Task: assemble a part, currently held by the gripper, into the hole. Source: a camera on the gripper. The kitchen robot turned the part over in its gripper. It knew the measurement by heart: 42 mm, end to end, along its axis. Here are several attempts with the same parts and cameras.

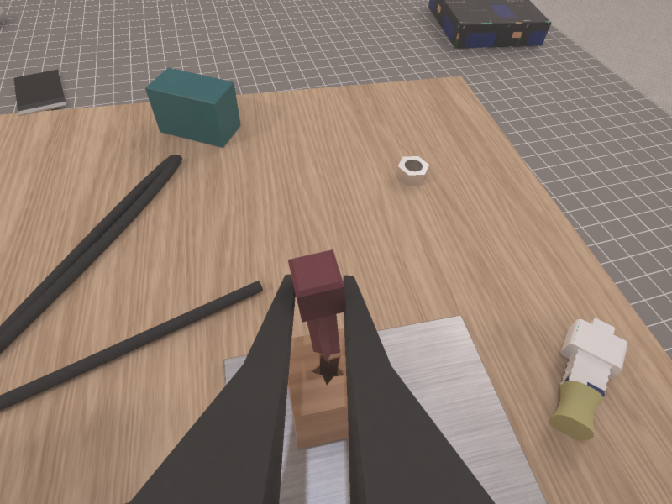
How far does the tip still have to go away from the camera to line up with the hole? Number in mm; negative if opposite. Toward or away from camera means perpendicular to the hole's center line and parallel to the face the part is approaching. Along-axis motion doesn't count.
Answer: -2.9
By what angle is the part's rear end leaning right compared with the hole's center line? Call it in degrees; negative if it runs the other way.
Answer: -5
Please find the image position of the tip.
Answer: (327, 348)
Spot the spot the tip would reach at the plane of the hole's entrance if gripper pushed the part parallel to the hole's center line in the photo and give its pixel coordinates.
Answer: (326, 359)
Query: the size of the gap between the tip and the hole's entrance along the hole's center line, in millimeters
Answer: 7.9 mm

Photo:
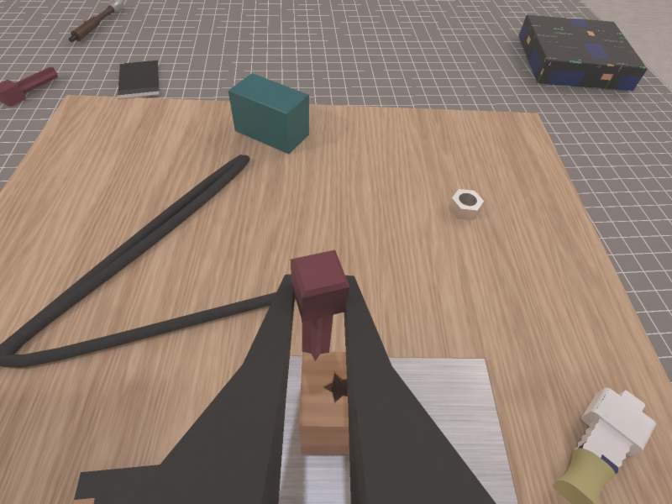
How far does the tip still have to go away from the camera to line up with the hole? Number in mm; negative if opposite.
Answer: -4.2
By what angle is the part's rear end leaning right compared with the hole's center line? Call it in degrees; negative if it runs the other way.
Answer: 1
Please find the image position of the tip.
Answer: (315, 348)
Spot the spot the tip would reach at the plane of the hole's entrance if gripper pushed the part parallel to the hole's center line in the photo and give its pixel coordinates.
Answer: (315, 373)
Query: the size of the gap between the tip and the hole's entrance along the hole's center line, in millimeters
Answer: 19.6 mm

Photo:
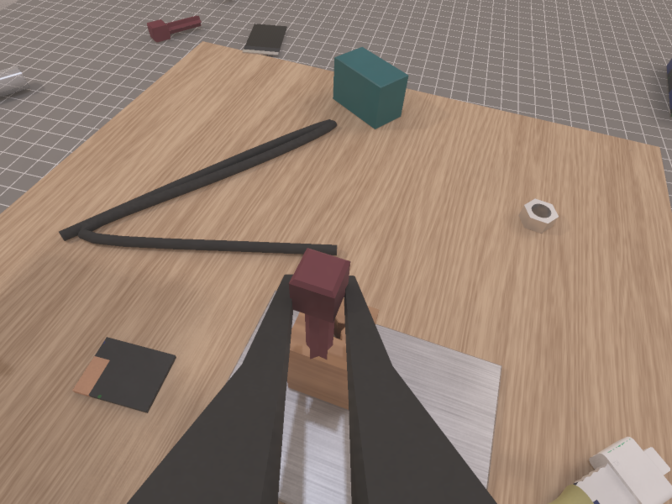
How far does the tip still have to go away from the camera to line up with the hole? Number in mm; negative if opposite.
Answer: 13.2
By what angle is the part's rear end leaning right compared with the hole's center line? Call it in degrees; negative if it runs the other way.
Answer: 0
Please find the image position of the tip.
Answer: (319, 349)
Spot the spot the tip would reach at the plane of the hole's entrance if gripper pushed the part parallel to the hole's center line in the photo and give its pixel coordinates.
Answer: (318, 363)
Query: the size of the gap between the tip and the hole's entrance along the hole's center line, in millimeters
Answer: 10.9 mm

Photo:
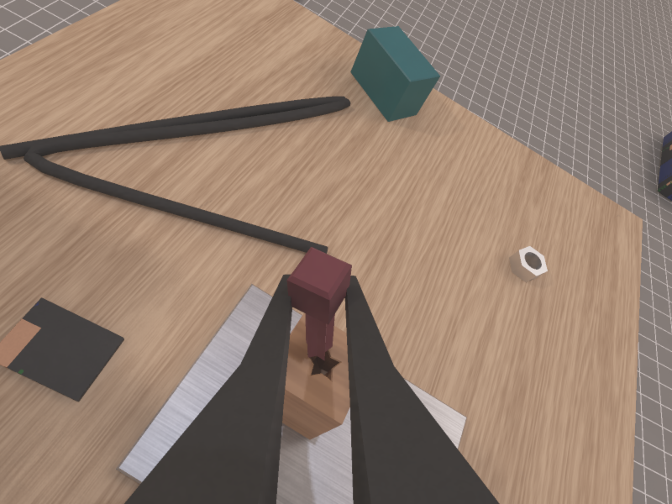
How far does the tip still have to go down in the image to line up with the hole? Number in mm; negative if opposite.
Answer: 3.8
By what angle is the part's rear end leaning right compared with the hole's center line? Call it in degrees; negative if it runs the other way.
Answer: -15
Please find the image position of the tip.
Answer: (318, 349)
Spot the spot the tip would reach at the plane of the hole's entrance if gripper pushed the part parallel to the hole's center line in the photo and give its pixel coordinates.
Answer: (316, 350)
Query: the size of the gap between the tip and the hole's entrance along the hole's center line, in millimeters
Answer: 1.7 mm

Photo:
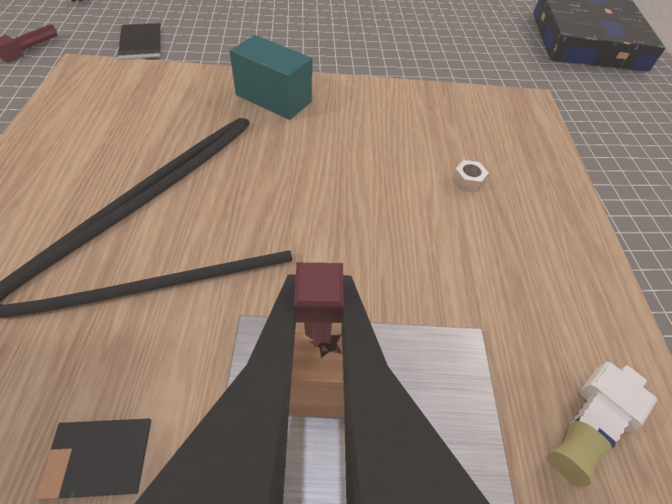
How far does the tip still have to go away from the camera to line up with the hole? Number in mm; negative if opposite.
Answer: -0.2
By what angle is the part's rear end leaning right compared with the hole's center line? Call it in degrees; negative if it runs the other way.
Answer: -1
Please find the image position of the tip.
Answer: (319, 335)
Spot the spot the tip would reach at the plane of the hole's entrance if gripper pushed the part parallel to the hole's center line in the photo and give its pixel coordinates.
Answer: (318, 341)
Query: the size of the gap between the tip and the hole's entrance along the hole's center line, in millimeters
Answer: 4.3 mm

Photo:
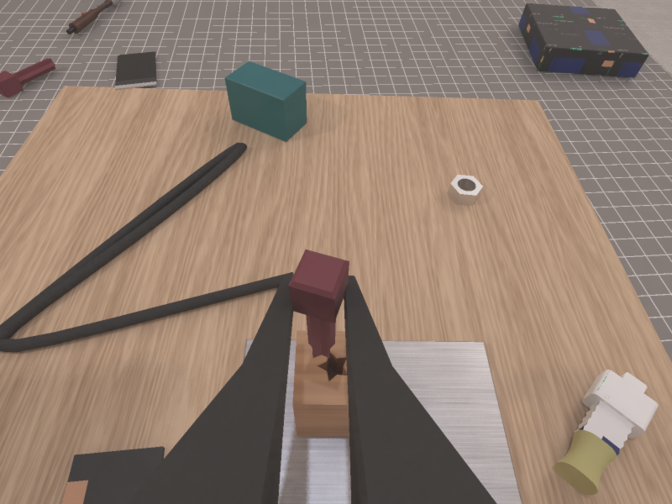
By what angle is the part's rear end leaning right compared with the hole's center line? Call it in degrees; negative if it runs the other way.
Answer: -1
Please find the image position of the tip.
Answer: (321, 348)
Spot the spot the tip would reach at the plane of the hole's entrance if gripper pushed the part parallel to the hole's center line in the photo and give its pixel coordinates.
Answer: (321, 365)
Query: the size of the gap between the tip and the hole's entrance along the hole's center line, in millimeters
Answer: 13.3 mm

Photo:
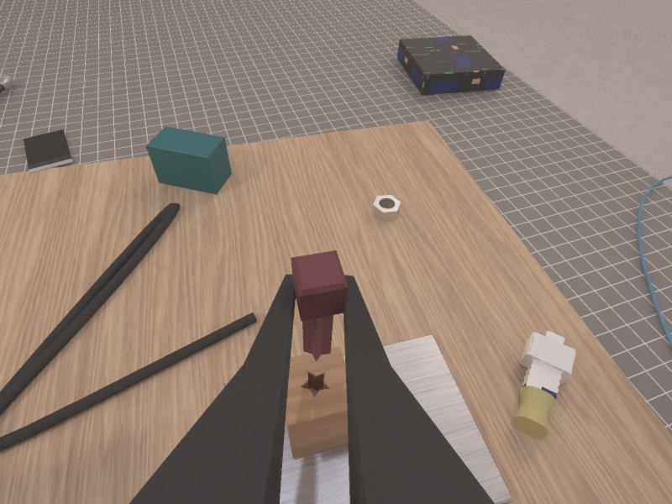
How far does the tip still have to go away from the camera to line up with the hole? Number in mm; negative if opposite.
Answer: 5.3
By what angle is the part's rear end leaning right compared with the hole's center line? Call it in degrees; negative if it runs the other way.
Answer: 1
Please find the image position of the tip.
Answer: (317, 349)
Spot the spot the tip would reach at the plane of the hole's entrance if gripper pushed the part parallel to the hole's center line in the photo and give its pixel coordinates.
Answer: (318, 396)
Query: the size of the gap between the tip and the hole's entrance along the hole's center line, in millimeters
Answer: 34.8 mm
